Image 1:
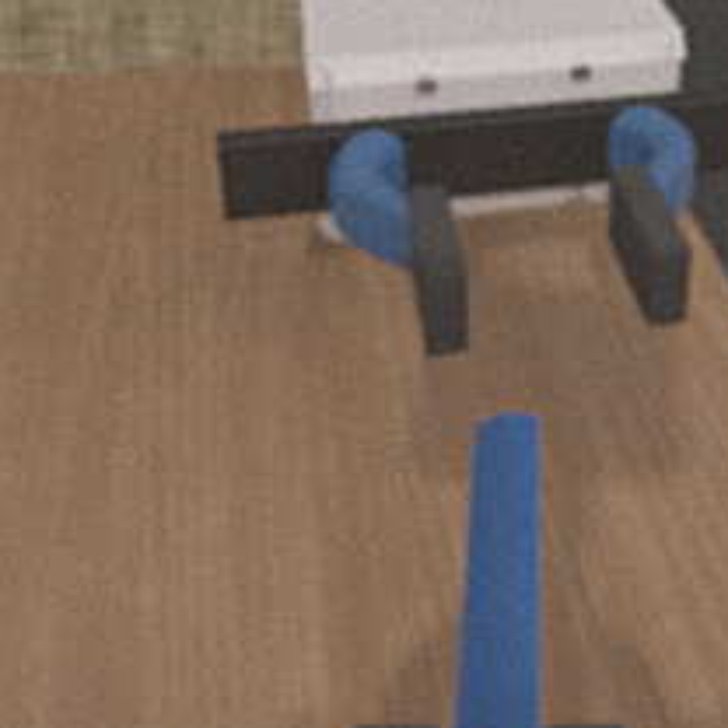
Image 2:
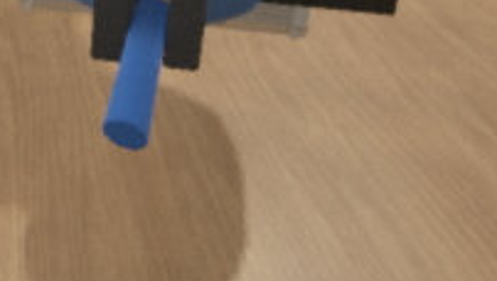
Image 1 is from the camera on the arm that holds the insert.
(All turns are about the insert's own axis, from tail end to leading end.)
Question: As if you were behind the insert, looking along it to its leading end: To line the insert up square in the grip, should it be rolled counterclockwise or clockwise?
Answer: Clockwise

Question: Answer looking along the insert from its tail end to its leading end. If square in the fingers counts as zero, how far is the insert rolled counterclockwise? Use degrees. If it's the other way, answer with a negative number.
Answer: 19.3

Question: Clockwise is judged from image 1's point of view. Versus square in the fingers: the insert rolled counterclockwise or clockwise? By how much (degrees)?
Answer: 19.3° counterclockwise
